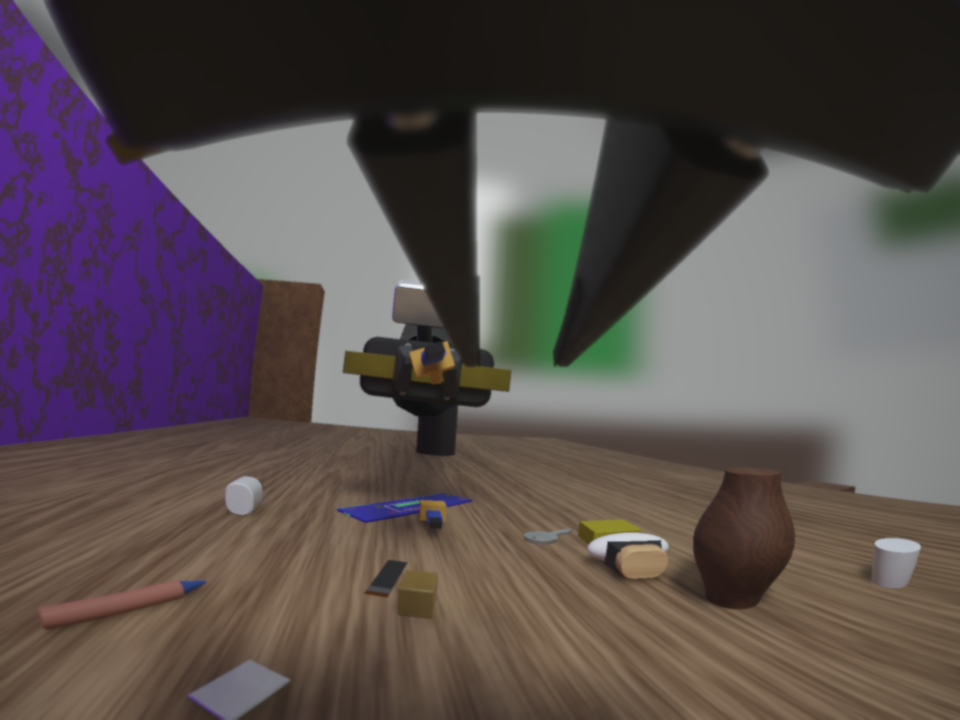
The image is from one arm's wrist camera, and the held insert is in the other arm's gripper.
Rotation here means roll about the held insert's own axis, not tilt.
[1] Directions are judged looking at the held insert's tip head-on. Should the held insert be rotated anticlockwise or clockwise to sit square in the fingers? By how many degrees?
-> 23 degrees clockwise
